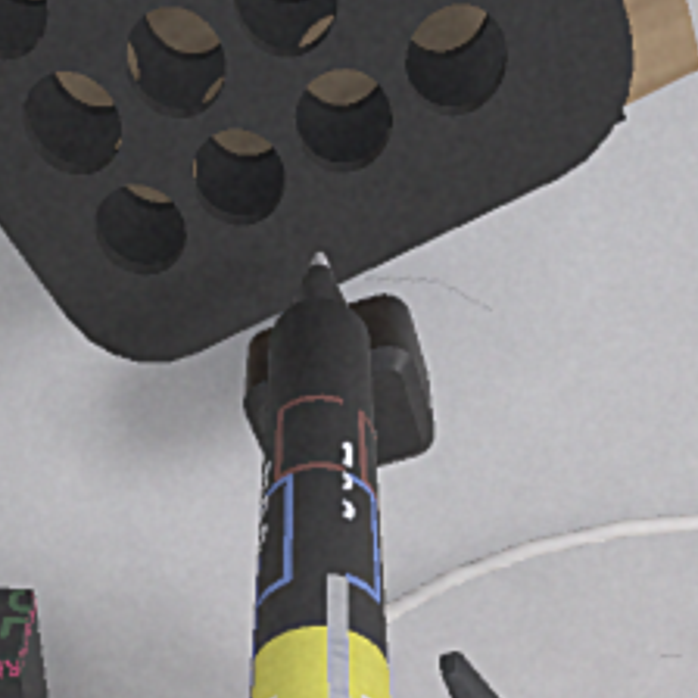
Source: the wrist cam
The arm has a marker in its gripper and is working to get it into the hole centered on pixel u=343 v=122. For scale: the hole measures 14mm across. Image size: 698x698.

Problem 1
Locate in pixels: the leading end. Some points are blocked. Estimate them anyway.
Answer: (319,256)

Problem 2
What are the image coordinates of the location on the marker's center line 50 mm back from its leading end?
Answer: (319,452)

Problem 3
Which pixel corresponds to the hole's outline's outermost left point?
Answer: (294,123)

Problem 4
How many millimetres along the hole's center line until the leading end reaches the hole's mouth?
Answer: 7.7 mm

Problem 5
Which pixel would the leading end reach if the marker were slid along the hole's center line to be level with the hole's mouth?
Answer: (319,232)

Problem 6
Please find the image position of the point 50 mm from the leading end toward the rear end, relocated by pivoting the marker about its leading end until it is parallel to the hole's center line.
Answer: (319,457)

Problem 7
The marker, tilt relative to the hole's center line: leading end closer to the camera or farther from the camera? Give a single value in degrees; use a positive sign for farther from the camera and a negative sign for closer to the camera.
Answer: 1

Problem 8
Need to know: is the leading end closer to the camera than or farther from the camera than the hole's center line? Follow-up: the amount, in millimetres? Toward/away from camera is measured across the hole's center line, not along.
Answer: farther, 15.7 mm
